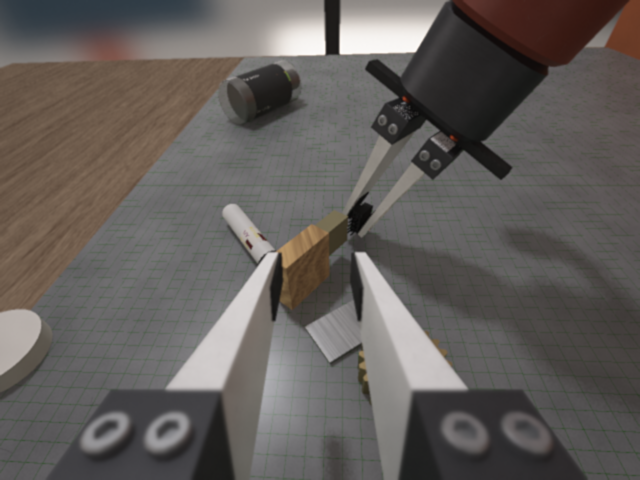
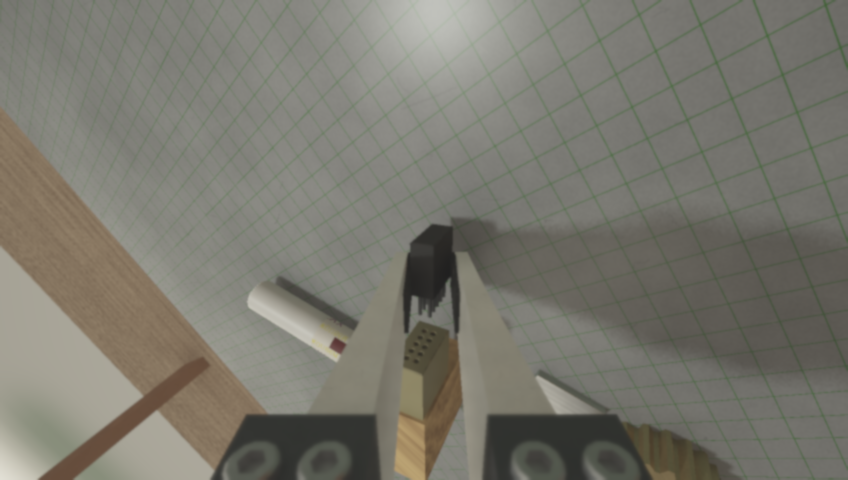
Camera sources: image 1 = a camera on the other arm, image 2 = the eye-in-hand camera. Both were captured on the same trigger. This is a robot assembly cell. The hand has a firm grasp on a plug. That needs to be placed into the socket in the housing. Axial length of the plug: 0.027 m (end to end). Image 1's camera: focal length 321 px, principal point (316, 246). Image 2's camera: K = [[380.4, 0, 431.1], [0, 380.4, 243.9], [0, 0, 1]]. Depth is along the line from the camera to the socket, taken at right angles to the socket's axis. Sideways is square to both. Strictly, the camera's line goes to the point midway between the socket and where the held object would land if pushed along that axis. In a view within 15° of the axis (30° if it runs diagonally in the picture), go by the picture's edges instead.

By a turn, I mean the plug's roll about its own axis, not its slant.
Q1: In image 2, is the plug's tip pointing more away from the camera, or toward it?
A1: Away
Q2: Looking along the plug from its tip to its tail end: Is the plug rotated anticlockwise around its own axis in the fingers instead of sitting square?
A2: Yes
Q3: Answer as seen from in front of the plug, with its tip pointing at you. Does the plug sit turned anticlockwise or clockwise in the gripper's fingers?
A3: Anticlockwise
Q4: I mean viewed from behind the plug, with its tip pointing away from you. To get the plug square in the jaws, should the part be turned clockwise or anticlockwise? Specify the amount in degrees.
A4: 21.5 deg anticlockwise
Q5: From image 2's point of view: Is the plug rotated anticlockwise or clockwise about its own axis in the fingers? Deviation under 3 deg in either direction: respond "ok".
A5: Clockwise
